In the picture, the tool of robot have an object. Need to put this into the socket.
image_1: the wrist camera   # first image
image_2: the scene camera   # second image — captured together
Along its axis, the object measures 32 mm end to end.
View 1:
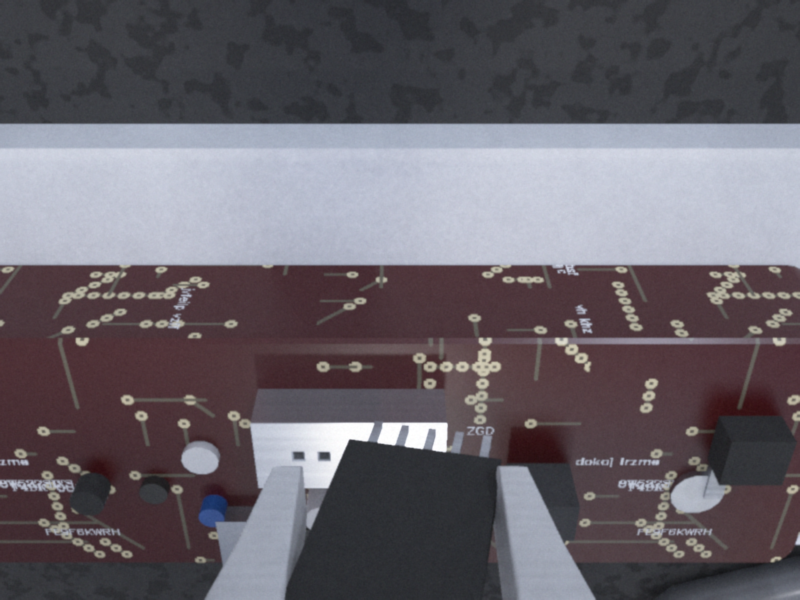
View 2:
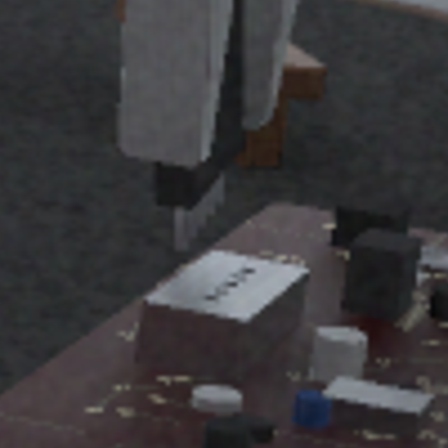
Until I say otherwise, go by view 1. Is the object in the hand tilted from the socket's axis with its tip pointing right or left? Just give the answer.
Right
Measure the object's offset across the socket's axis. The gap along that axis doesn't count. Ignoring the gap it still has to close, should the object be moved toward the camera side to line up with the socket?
No
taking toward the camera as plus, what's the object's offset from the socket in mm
+8 mm
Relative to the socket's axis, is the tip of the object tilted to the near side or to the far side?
Far side
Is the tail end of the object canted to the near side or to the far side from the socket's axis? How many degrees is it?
Near side, 4 degrees
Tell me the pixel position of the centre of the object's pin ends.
(432, 431)
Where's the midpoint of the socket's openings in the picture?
(350, 456)
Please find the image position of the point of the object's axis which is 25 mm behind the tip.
(390, 579)
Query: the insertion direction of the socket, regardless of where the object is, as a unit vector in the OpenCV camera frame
[0.00, -0.54, 0.84]
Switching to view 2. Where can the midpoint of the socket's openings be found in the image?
(229, 283)
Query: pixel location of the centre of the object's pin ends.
(200, 225)
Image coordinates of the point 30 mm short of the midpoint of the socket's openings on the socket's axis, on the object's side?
(267, 28)
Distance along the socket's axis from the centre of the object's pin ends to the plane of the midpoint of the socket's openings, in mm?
3 mm
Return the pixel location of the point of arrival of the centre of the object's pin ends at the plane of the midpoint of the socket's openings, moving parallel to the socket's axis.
(196, 251)
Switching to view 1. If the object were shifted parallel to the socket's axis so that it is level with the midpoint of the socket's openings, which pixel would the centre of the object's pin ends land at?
(431, 415)
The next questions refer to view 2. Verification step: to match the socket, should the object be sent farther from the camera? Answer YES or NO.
NO
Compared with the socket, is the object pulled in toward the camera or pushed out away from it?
Pushed out
